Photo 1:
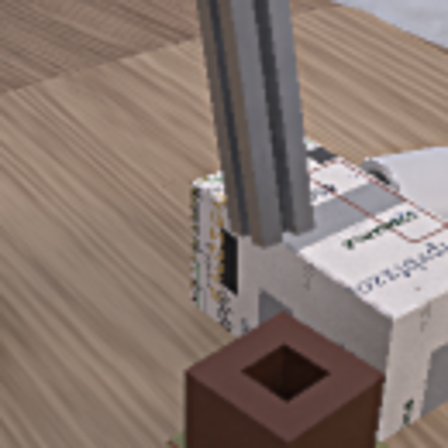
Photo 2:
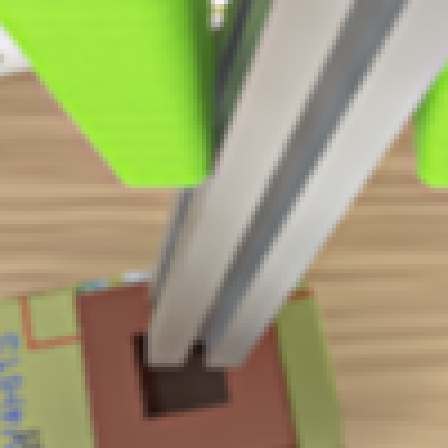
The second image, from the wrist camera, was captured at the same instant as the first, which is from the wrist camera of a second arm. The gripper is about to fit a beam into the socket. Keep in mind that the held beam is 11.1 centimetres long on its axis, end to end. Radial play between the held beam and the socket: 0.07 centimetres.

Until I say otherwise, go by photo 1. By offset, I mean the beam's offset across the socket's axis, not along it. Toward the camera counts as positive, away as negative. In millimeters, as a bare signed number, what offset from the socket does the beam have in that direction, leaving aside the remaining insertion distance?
-3.6
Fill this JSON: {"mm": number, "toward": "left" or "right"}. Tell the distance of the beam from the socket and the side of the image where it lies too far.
{"mm": 3.6, "toward": "left"}
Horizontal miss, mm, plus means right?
-3.6 mm
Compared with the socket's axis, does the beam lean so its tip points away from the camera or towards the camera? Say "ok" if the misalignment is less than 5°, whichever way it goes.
Towards
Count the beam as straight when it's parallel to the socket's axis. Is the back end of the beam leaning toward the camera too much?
No
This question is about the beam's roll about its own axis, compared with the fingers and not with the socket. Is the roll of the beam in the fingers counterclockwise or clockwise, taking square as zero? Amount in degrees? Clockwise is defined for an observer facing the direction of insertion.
0°
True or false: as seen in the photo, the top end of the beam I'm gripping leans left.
True
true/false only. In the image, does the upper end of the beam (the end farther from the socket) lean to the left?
true
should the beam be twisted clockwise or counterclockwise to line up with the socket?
counterclockwise
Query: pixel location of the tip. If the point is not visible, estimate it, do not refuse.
[272, 230]
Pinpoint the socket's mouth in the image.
[285, 372]
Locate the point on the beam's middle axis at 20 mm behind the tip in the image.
[257, 115]
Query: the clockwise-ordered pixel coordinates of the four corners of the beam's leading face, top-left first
[230, 231], [279, 212], [315, 229], [264, 249]
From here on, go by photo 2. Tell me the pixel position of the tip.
[194, 321]
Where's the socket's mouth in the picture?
[181, 368]
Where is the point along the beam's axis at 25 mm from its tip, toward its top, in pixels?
[221, 261]
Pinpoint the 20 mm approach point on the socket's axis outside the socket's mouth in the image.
[158, 340]
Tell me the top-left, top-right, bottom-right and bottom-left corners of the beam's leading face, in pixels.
[150, 275], [240, 279], [238, 368], [147, 365]
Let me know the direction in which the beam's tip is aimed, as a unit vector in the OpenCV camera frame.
[-0.18, 0.32, 0.93]
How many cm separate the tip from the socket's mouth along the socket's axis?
2.74 cm
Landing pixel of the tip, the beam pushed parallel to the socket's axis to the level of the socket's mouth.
[220, 363]
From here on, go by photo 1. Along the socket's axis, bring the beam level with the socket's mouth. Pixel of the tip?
[266, 357]
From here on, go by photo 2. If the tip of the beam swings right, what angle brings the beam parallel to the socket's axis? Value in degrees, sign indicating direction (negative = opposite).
13
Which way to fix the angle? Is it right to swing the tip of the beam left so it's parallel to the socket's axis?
No
